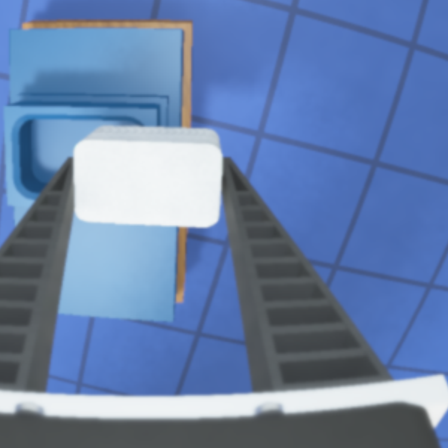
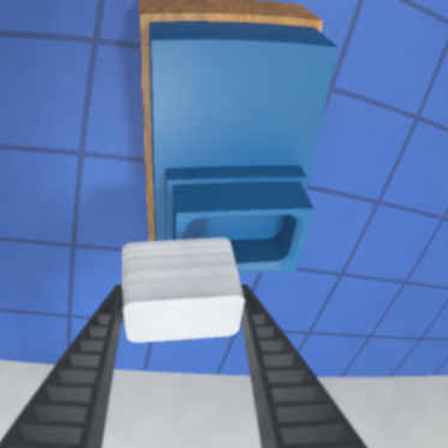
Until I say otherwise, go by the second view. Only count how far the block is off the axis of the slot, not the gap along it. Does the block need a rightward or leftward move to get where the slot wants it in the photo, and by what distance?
Rightward, 24.1 mm

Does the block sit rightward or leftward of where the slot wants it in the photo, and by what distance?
Leftward, 24.1 mm

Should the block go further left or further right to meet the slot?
right
